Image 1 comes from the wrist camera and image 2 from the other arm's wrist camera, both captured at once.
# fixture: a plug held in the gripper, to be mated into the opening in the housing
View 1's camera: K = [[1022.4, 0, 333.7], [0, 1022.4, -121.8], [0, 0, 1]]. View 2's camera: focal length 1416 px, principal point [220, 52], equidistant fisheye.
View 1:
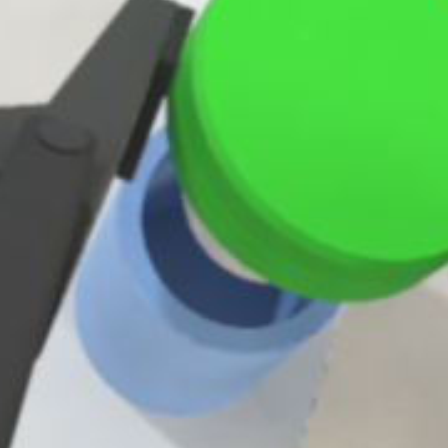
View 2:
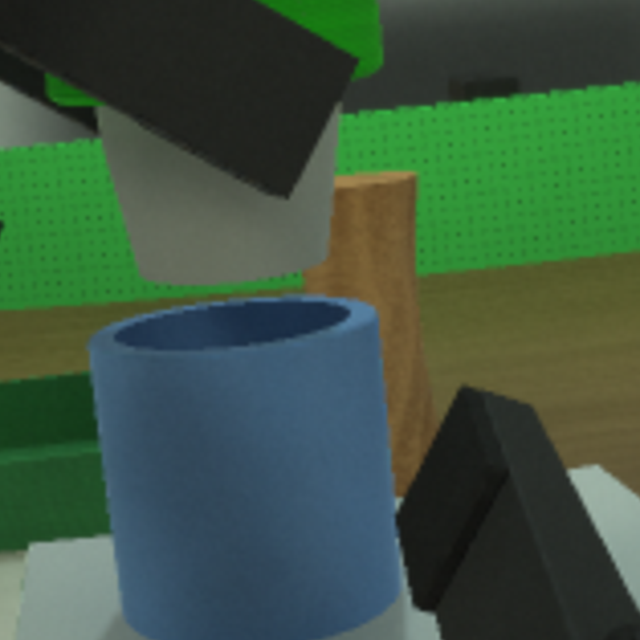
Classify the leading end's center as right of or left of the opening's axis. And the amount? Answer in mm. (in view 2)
right, 1.0 mm

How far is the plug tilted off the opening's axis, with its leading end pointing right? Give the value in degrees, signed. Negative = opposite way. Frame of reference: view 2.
-1

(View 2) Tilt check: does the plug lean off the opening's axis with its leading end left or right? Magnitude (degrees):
left, 1°

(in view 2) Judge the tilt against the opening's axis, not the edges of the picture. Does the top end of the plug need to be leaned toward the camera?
No

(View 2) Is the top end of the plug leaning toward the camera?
Yes
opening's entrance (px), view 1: [244, 219]
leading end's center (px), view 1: [265, 195]
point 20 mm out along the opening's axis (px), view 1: [284, 166]
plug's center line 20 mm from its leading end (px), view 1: [316, 141]
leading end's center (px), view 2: [233, 264]
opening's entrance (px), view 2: [232, 323]
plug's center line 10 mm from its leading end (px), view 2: [226, 189]
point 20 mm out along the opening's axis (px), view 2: [216, 174]
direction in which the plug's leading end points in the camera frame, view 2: [0.10, 0.99, 0.04]
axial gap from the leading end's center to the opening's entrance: 8.0 mm
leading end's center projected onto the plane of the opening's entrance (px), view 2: [239, 323]
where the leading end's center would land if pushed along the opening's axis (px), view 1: [249, 215]
